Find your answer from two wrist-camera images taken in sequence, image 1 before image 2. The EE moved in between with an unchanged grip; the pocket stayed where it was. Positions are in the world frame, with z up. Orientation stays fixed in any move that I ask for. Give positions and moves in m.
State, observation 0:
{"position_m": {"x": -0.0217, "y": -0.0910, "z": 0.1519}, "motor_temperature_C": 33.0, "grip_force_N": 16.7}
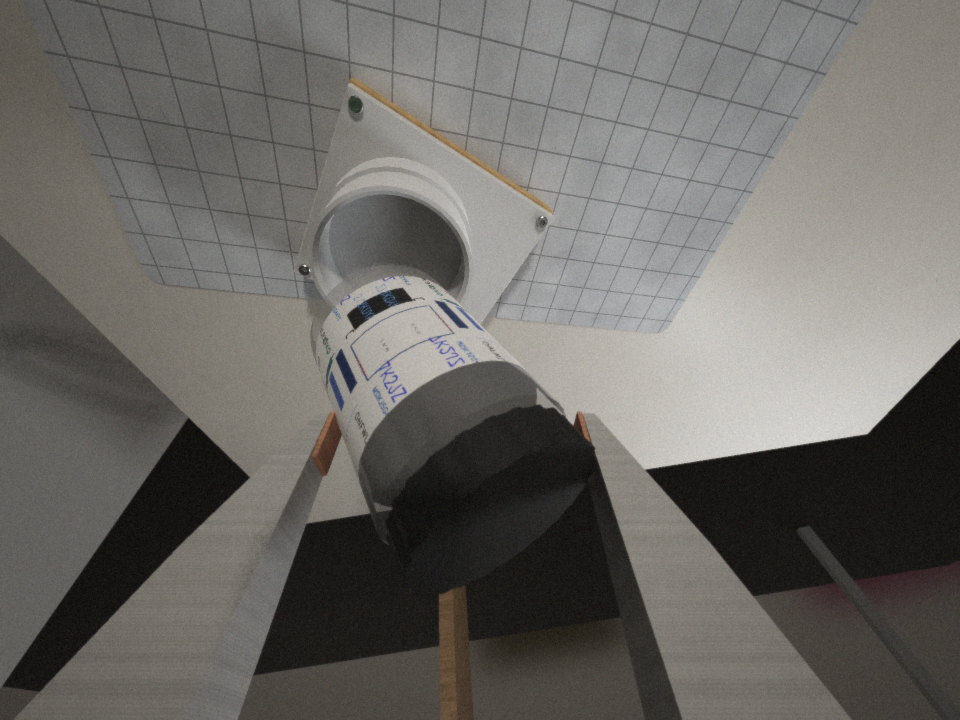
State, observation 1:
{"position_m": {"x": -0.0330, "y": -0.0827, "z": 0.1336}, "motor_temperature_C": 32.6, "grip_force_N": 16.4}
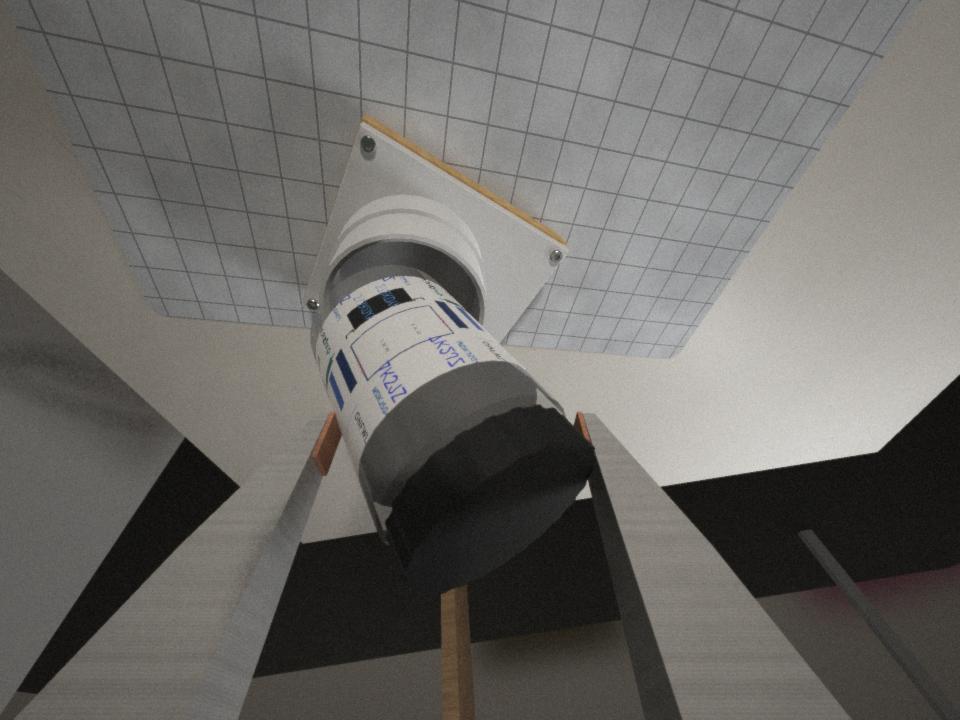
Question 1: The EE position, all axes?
{"x": -0.0330, "y": -0.0827, "z": 0.1336}
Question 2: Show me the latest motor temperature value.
32.6 C
